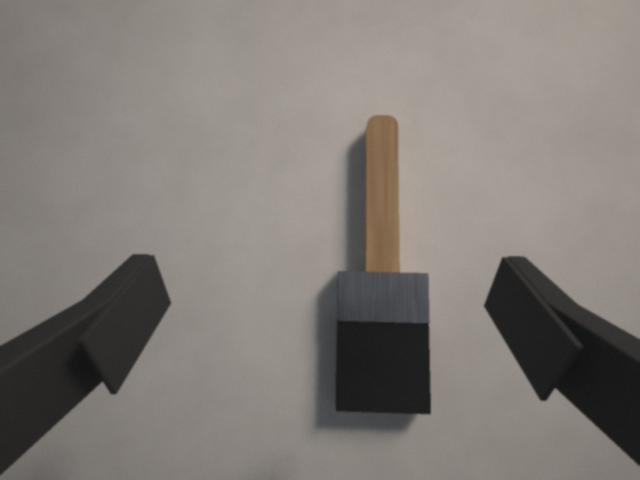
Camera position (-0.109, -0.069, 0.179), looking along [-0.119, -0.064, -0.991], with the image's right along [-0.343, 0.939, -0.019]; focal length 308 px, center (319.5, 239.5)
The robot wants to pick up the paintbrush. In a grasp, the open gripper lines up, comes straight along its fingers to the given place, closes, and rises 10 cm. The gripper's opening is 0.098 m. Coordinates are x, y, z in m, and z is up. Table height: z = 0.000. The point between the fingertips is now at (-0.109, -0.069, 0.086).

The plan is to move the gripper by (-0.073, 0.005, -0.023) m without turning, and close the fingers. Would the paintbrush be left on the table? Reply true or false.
true

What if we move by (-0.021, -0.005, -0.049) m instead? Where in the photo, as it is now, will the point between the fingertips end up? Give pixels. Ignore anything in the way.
(331, 234)

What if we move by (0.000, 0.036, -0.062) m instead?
(394, 306)

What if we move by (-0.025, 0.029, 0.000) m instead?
(442, 236)

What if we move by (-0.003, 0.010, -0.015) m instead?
(354, 283)
